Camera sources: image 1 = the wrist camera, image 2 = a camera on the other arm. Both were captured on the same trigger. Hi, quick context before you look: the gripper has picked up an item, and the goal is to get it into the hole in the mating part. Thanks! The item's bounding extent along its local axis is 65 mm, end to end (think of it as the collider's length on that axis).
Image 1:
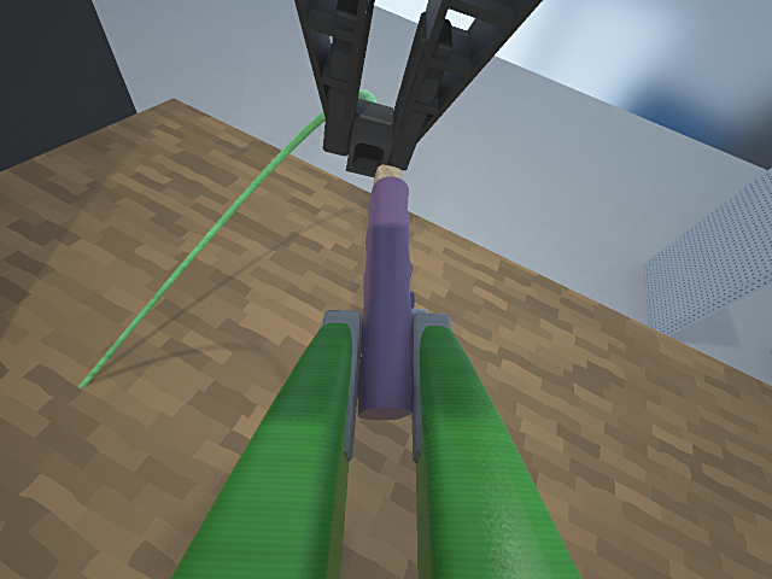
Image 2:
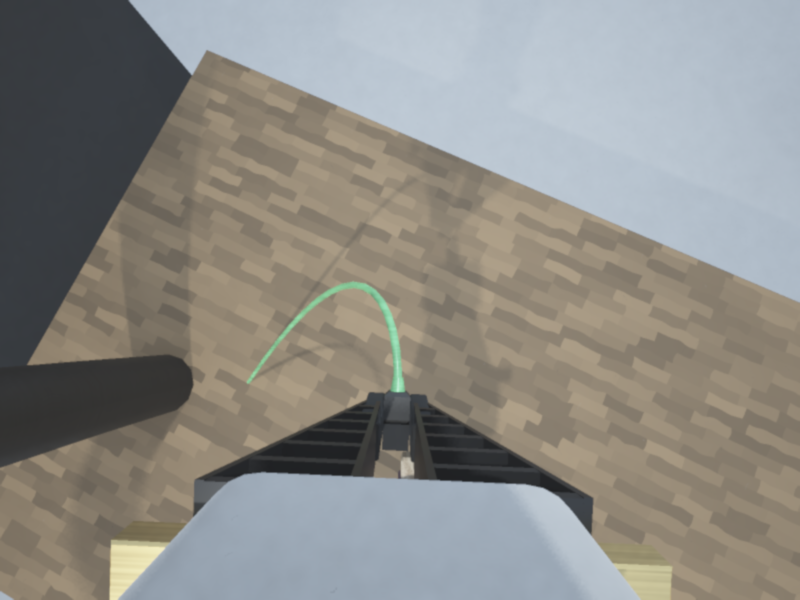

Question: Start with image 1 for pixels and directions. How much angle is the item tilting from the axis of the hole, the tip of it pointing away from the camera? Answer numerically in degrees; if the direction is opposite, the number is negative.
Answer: -7
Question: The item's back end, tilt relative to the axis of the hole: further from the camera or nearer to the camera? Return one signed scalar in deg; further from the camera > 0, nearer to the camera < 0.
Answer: +7
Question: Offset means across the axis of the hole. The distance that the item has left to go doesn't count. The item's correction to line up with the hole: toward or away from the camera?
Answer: Toward
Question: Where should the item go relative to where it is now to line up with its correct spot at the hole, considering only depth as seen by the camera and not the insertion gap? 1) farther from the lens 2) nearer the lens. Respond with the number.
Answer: 2
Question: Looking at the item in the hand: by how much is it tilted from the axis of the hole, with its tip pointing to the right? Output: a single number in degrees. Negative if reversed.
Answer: -1
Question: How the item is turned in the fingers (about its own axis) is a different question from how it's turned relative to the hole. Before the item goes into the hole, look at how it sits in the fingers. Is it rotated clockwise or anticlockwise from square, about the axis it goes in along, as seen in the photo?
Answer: It's rotated clockwise from square.
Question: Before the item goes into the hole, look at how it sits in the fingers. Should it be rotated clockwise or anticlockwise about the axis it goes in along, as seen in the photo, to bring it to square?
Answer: It should be rotated anticlockwise.
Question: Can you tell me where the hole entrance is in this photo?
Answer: (368, 158)
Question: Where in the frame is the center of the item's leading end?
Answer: (387, 174)
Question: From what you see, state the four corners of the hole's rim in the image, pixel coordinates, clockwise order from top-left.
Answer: (356, 141), (385, 148), (379, 174), (351, 168)
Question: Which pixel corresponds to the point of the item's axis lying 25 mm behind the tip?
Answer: (386, 244)
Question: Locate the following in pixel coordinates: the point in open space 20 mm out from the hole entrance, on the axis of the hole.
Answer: (363, 203)
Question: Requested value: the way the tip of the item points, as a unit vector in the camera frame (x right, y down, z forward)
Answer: [0.01, -0.87, 0.50]
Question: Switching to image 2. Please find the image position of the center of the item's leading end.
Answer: (409, 454)
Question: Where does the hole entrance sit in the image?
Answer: (395, 446)
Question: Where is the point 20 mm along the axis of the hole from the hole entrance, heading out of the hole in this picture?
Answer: (393, 495)
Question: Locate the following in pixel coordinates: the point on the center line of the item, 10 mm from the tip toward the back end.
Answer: (409, 476)
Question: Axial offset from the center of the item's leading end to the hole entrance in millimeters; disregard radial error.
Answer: 3.3 mm
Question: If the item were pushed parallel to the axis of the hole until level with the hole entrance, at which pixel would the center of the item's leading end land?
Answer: (409, 446)
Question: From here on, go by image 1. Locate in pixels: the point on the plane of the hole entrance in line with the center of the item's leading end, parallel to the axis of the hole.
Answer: (388, 167)
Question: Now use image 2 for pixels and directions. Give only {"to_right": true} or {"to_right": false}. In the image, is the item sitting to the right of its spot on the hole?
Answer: {"to_right": true}
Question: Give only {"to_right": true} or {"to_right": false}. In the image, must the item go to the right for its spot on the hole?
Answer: {"to_right": false}
